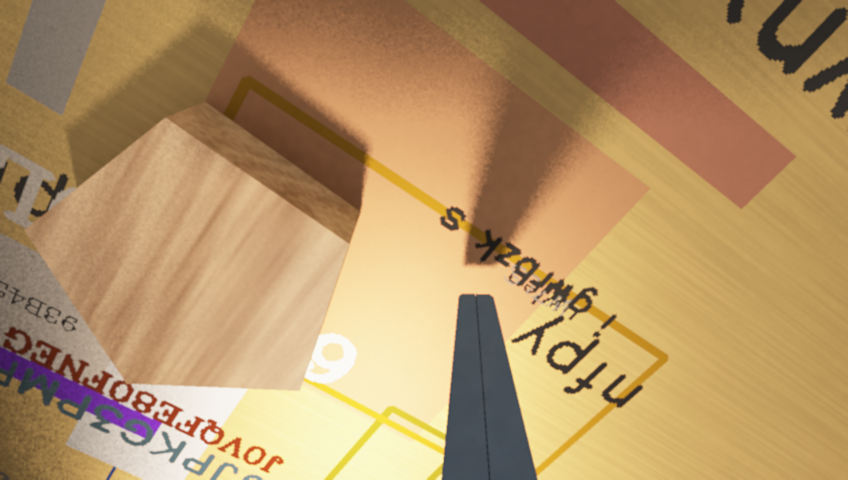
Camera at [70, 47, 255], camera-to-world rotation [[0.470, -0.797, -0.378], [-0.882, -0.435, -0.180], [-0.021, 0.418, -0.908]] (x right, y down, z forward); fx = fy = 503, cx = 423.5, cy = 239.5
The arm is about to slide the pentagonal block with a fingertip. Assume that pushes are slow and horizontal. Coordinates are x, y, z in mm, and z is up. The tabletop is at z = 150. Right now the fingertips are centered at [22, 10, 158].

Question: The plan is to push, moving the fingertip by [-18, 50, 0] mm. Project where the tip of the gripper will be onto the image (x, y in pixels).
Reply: [235, 269]

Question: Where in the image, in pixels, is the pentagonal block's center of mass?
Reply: [211, 264]

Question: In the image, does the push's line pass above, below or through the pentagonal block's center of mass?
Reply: Through it

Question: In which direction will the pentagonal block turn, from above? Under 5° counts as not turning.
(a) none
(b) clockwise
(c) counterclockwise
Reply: a
